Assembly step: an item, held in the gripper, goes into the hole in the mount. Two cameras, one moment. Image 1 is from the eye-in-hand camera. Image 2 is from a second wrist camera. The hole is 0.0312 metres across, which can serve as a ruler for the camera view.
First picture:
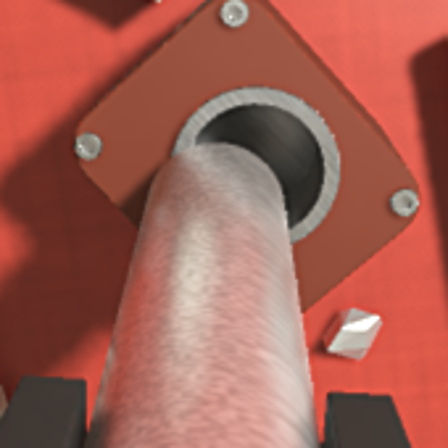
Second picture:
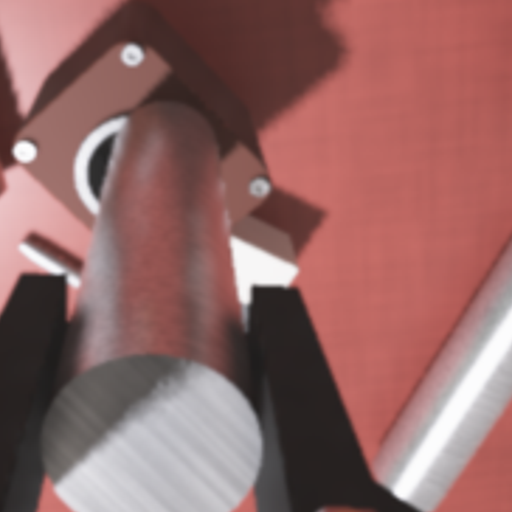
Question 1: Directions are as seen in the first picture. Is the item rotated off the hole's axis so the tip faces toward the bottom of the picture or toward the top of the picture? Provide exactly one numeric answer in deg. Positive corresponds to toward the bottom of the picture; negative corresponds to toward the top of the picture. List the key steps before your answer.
Tip at (215, 209)
50 mm back along its center line: (210, 301)
If it were straight, that would be at (204, 285)
The difference has a component of 16.2 px toward the bottom of the picture
At about 5.35 px/mm, that's 16.2 / 5.35 = 3.0 mm
Its rear end leans asin(3.0 / 50) = 3° that way, so its tip points toward the top of the picture
Final answer: -3

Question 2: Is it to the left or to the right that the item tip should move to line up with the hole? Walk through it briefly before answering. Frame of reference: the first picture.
Tip at (215, 209), hole at (255, 172)
Gap along the axis ≈ 1.1 mm
Pushed straight in, it lands at (215, 207)
Its miss has a component of 39.3 px to the left
Scale that way ≈ 4.44 px/mm
Offset = 39.3 / 4.44 = 8.9 mm
Final answer: right

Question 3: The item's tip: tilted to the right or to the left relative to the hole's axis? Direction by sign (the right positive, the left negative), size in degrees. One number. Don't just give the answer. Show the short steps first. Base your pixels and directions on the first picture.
Tip at (215, 209)
50 mm back along its center line: (210, 301)
If it were straight, that would be at (204, 285)
The difference has a component of 6.5 px to the right
At about 5.65 px/mm, that's 6.5 / 5.65 = 1.2 mm
Its rear end leans asin(1.2 / 50) = 1° that way, so its tip points to the left
Final answer: -1

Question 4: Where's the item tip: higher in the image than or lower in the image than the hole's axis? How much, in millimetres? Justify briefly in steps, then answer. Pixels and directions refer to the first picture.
Tip at (215, 209), hole at (255, 172)
Gap along the axis ≈ 1.1 mm
Pushed straight in, it lands at (215, 207)
Its miss has a component of 36.2 px toward the bottom of the picture
Scale that way ≈ 4.3 px/mm
Offset = 36.2 / 4.3 = 8.4 mm
Final answer: 8.4 mm lower

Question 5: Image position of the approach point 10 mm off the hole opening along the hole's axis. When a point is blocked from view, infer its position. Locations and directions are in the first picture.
(255, 182)

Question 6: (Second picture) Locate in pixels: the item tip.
(165, 150)

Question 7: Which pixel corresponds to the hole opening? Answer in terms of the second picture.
(136, 174)

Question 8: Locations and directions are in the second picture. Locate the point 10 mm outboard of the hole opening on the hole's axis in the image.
(135, 189)

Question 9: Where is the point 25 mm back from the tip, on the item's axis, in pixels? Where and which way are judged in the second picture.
(164, 181)

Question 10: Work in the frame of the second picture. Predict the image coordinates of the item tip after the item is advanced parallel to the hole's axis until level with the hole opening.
(165, 149)

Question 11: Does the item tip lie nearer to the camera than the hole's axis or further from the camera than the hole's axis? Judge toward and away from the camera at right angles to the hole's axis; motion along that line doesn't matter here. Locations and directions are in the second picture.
nearer

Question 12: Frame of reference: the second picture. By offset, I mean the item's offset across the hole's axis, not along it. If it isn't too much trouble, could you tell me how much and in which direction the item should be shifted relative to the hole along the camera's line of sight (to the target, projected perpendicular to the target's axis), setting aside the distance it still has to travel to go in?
8.7 mm away from the camera

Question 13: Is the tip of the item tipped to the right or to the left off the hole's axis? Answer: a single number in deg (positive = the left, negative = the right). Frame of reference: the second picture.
-1
